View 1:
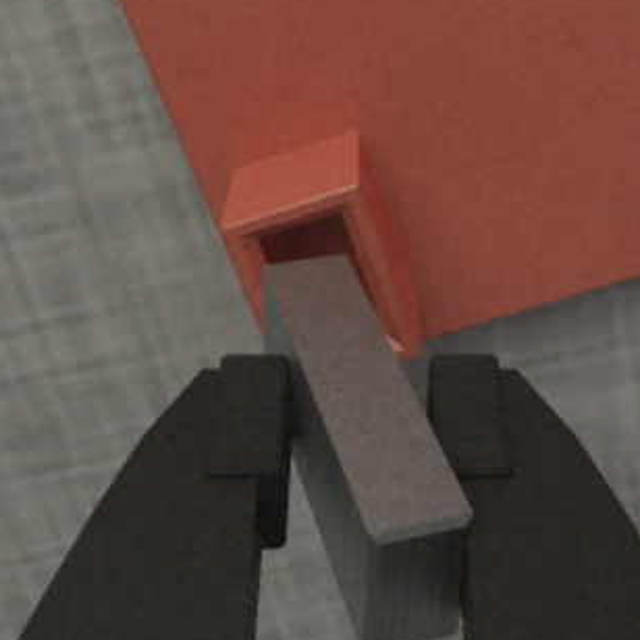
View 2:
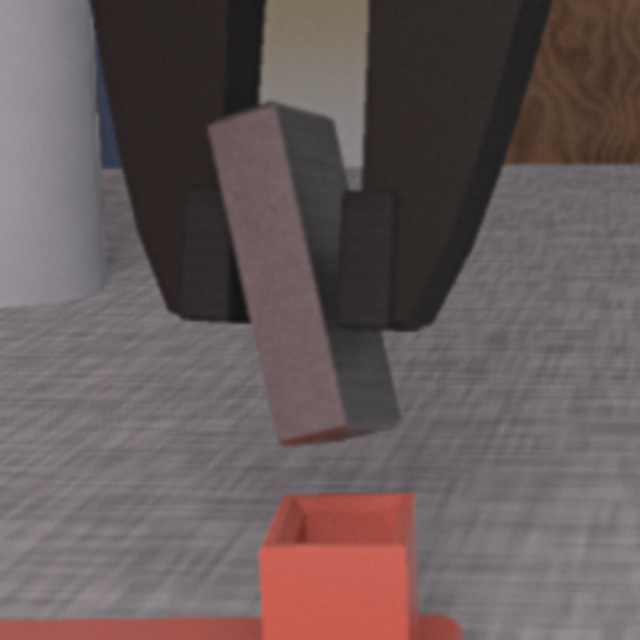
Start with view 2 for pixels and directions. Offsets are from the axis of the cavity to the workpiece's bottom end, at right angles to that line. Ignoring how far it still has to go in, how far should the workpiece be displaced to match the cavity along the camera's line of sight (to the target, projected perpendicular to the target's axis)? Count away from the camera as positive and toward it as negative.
+4.0 mm
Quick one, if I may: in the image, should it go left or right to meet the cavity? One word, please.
left
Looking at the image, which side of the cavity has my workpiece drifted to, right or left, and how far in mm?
Right, 0.6 mm
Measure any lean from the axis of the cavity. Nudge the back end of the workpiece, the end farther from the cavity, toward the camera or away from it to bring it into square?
Toward the camera
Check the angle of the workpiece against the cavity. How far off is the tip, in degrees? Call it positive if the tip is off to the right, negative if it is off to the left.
+11°
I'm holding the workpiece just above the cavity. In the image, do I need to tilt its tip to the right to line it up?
No
